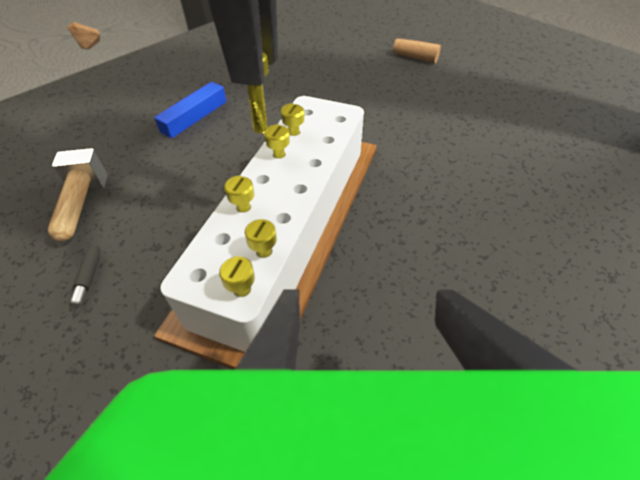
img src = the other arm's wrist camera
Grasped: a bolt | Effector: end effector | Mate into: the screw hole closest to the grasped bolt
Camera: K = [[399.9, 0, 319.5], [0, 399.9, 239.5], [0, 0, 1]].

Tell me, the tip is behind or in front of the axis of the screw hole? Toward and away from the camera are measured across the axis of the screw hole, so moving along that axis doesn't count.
Behind
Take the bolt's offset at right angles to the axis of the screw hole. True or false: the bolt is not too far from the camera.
False
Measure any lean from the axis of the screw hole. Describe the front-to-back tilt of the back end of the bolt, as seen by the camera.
Leaning away from the camera
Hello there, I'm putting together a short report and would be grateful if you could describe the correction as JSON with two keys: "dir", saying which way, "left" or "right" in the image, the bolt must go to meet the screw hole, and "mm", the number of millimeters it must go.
{"dir": "left", "mm": 3.4}
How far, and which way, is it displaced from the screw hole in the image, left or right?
3.4 mm right
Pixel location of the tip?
(260,129)
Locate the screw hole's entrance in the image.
(262,179)
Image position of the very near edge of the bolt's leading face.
(261,133)
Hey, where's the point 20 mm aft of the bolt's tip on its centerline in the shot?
(255,94)
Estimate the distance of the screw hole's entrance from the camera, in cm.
24.3 cm
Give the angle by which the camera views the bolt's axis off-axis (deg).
59.3 degrees
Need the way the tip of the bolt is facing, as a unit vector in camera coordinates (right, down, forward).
[0.01, 0.69, 0.73]
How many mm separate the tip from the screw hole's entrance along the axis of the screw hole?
30.7 mm
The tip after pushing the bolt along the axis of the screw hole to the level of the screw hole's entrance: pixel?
(267,172)
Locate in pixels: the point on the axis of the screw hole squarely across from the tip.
(255,136)
